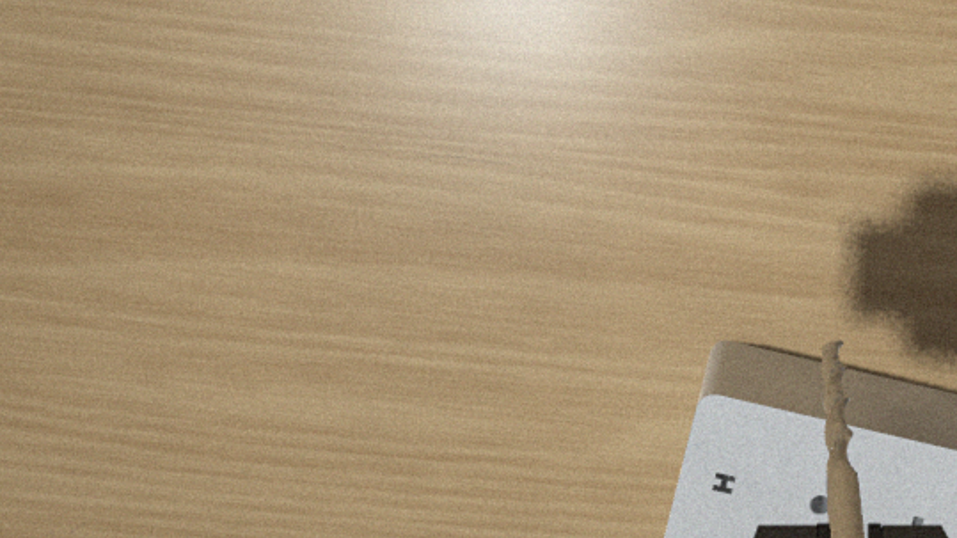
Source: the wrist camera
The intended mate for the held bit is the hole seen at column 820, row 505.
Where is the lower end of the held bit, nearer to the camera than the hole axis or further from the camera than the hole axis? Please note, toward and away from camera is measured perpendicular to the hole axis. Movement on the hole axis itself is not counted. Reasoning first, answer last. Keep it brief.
Leading end at (832, 346), hole at (820, 505)
Gap along the axis ≈ 23.6 mm
Pushed straight in, it lands at (827, 283)
Its miss has a component of 221.3 px nearer to the camera
Scale that way ≈ 5.79 px/mm
Offset = 221.3 / 5.79 = 38.2 mm
So: Nearer
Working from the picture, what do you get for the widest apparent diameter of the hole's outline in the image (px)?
21 px
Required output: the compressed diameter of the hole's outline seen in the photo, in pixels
19 px
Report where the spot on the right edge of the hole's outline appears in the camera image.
(830, 505)
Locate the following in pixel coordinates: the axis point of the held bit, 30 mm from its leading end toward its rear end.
(841, 472)
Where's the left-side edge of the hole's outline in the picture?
(810, 506)
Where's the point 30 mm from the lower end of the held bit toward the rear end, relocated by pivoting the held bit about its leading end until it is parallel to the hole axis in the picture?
(841, 472)
